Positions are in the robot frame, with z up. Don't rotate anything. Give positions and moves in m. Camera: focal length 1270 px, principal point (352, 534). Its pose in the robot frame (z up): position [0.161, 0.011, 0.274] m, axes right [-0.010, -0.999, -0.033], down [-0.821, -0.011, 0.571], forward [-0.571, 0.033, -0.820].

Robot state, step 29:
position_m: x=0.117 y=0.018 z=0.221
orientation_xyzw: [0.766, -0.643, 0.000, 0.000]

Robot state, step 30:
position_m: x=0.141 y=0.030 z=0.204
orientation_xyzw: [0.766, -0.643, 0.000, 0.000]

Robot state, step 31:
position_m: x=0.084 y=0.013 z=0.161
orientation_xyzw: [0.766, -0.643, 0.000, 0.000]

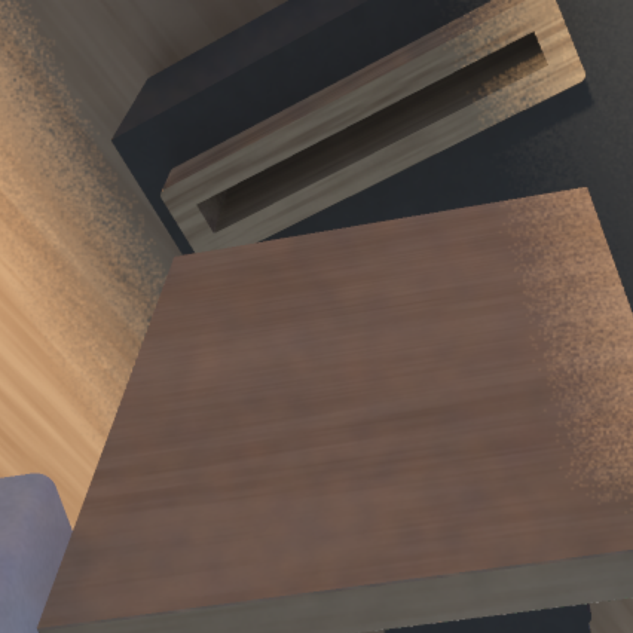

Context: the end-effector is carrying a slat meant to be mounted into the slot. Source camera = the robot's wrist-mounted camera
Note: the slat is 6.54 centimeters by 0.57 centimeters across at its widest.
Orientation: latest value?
[0.766, -0.643, 0.000, 0.000]
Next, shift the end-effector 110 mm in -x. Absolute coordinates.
x=-0.026 y=0.013 z=0.161
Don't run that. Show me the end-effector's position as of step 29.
x=0.117 y=0.018 z=0.221
